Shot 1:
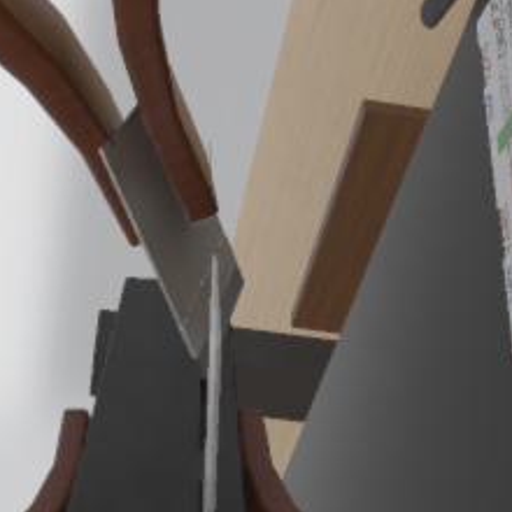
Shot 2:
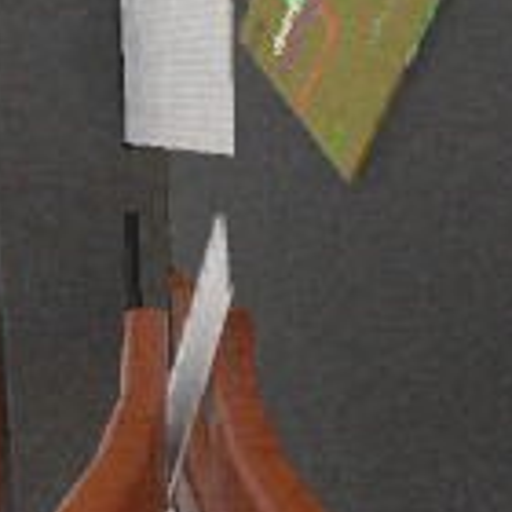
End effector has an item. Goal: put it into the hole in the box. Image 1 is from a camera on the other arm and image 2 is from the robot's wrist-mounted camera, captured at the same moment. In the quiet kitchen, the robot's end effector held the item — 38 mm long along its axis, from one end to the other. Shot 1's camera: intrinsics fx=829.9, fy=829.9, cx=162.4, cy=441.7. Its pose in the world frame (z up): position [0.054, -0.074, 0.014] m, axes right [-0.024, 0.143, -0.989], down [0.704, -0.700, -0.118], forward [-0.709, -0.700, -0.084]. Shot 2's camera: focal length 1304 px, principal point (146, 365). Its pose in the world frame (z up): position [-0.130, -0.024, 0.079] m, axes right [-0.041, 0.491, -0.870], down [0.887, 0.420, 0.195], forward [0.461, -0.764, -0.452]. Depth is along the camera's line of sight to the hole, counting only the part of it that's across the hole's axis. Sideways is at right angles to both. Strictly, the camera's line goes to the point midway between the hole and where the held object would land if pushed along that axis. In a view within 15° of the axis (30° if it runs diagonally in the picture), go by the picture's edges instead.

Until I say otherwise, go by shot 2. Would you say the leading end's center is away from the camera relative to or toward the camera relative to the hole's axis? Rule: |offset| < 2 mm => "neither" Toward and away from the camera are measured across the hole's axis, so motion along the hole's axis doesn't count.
neither
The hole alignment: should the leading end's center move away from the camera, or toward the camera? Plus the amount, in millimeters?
Toward, 1 mm
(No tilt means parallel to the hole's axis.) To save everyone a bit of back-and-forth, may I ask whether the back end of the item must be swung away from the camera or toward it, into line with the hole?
Away
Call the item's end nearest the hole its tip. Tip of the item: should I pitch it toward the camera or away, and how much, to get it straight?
Toward, 17°
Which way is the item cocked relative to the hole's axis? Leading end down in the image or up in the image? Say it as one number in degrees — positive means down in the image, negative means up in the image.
-16
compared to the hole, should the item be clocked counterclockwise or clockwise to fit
counterclockwise
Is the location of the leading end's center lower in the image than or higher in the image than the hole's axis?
Higher
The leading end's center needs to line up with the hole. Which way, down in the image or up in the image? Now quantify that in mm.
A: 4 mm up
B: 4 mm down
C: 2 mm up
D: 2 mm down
B
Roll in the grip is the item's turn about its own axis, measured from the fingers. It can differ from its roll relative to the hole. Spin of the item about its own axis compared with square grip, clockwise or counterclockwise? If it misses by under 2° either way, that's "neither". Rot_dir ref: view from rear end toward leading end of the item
Clockwise
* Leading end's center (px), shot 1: (225, 327)
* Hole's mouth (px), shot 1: (206, 405)
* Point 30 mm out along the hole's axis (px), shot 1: (211, 230)
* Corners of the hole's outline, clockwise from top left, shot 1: (200, 368), (211, 368), (212, 449), (200, 448)
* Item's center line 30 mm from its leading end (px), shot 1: (154, 159)
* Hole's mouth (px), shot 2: (137, 320)
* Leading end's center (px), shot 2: (190, 313)
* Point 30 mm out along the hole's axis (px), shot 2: (224, 361)
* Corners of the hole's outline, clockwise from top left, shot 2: (125, 214), (139, 213), (147, 421), (134, 423)
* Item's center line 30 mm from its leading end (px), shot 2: (191, 394)
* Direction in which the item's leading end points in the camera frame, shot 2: [0.03, -0.34, 0.94]
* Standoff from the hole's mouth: 13 mm
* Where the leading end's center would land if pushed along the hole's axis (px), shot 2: (154, 298)
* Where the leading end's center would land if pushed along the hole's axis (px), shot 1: (222, 397)
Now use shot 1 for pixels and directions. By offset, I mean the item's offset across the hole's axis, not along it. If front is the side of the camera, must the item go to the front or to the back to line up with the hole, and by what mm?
To the front, 3 mm.
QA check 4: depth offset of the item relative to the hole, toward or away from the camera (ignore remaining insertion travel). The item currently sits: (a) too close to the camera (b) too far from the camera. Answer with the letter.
b
